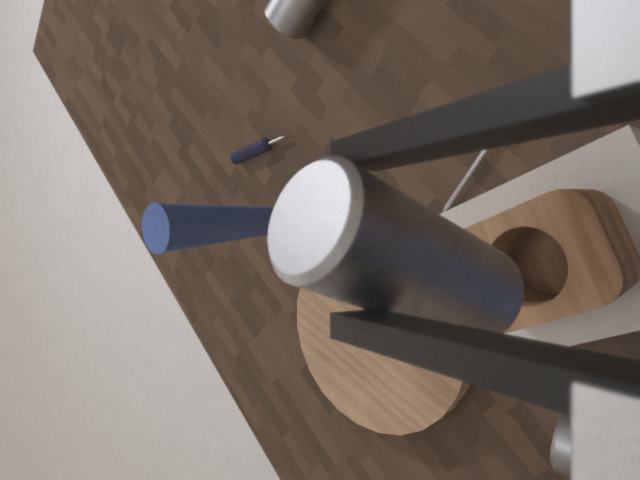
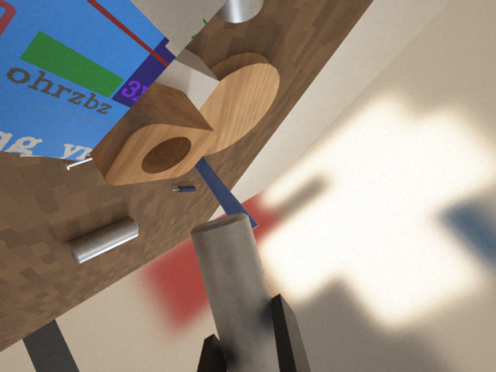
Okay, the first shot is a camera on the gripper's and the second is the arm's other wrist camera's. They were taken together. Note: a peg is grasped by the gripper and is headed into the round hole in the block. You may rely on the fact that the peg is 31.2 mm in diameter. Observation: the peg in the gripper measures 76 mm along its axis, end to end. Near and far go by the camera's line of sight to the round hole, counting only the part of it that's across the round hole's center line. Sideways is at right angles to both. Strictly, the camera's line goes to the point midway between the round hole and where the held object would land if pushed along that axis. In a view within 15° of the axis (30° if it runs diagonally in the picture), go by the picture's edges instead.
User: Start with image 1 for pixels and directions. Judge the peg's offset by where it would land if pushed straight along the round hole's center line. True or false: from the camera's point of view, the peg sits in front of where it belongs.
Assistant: True

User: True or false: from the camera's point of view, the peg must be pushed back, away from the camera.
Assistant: True

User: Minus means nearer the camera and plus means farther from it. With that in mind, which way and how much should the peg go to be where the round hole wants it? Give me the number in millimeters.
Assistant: +1.3 mm

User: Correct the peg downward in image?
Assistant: No

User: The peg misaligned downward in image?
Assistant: Yes

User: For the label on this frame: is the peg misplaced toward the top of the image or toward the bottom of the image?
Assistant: Bottom

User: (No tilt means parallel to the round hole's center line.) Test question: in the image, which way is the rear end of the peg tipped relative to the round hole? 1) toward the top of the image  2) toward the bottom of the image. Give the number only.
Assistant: 1

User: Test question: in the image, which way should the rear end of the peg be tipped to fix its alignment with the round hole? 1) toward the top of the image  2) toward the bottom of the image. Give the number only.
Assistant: 2

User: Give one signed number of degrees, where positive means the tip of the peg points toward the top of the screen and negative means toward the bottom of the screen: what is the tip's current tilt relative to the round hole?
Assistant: -23
